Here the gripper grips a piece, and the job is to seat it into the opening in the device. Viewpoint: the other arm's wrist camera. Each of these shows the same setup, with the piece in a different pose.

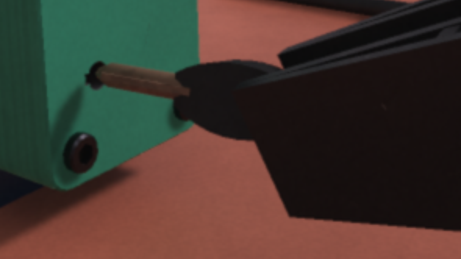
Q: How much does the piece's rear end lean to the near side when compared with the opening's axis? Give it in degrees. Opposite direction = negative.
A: -5
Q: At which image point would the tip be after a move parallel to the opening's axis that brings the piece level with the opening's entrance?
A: [89, 70]

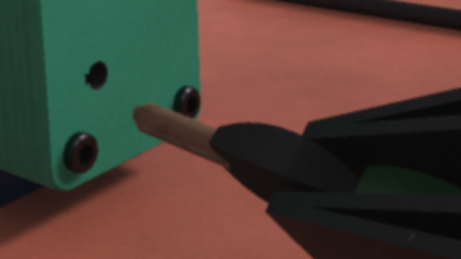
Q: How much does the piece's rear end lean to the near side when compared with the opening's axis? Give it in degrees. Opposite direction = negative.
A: -3
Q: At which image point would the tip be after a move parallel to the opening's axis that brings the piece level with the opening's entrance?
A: [81, 97]

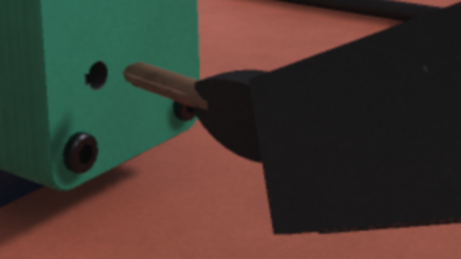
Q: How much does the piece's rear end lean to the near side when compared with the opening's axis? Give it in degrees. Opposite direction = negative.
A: 3
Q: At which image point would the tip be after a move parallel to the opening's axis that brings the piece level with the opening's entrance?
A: [94, 64]

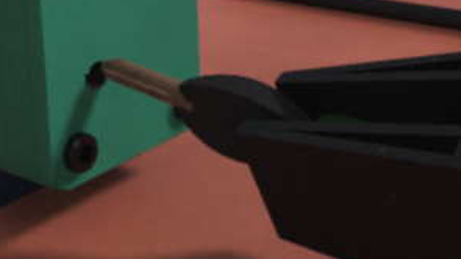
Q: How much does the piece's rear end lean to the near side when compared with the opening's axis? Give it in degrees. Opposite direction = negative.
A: -10
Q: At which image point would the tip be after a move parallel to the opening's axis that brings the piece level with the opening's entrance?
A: [100, 64]

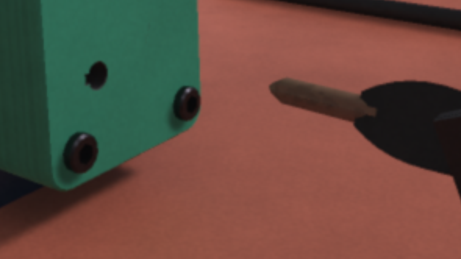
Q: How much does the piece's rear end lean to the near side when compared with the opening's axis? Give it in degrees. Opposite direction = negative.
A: 7
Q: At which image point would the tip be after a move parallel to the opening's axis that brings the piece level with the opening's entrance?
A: [131, 60]

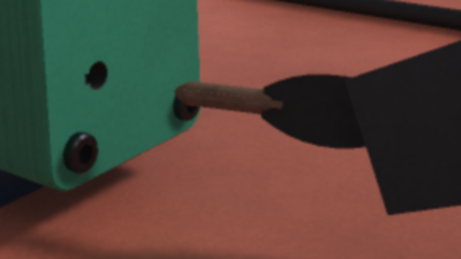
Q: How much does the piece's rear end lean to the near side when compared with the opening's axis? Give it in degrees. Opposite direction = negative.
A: -11
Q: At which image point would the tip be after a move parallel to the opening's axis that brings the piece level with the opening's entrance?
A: [128, 81]

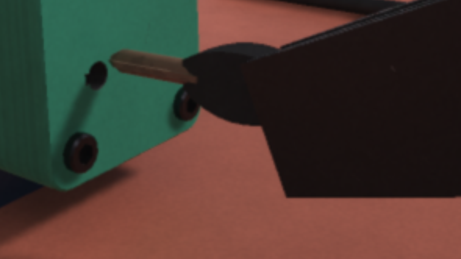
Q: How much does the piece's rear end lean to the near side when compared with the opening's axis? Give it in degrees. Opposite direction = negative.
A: -2
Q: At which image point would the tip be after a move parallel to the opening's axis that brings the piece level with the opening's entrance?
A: [105, 57]

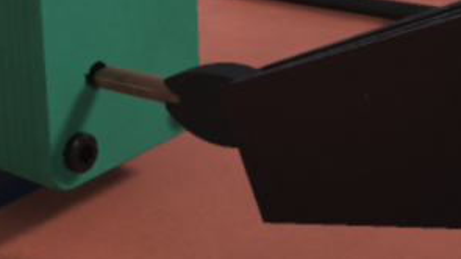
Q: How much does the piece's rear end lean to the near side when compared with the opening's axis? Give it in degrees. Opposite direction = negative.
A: 0
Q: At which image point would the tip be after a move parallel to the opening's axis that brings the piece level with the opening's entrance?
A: [97, 75]
